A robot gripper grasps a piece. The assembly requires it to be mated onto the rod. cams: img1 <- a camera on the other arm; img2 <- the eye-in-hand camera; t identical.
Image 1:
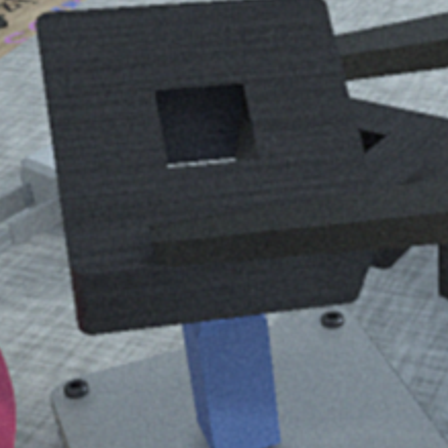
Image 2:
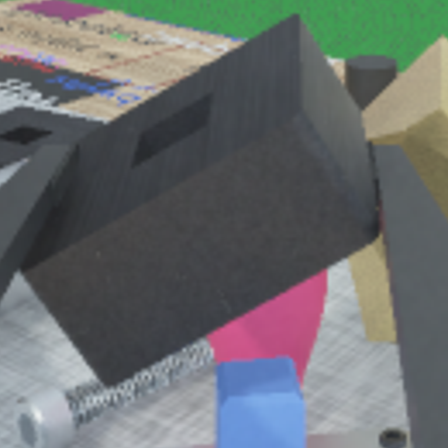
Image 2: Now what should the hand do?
Tilt the piece's back end 31° right and 3° away from the camera, pivoting on its lower end. Turn it 9° counterclockwise, as seen from its back end. Move the piece 2 mm right and 1 mm toward the camera. Then slide it straight on.
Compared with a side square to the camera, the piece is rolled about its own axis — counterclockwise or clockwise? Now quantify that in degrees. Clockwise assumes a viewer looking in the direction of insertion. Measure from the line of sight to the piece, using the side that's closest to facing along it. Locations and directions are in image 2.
Clockwise, 17°
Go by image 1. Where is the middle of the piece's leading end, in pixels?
[201, 197]
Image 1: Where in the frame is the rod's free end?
[221, 304]
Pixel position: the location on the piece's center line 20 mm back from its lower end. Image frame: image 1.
[206, 126]
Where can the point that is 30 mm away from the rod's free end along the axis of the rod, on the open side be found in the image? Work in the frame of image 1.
[199, 148]
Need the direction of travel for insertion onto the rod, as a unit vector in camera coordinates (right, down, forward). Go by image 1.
[0.04, 0.79, 0.61]
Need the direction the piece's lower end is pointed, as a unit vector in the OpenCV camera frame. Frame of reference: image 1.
[-0.15, 0.39, 0.91]
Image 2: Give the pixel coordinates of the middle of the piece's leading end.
[246, 237]
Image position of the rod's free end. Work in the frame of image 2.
[258, 376]
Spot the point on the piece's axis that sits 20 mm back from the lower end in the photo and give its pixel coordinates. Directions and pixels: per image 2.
[175, 132]
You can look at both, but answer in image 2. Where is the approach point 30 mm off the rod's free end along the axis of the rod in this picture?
[256, 190]
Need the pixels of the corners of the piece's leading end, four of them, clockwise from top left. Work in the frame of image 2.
[142, 236], [362, 110], [383, 238], [101, 395]
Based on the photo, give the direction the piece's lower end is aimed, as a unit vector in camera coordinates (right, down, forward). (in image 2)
[0.52, 0.83, 0.21]
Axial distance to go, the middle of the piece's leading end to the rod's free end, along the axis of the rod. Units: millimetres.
22 mm
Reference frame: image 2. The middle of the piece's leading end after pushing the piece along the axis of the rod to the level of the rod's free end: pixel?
[247, 372]
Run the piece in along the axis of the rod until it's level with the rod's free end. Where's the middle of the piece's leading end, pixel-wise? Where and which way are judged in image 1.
[217, 311]
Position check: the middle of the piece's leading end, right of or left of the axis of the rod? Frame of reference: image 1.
Left
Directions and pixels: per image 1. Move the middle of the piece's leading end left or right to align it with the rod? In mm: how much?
Right, 1 mm
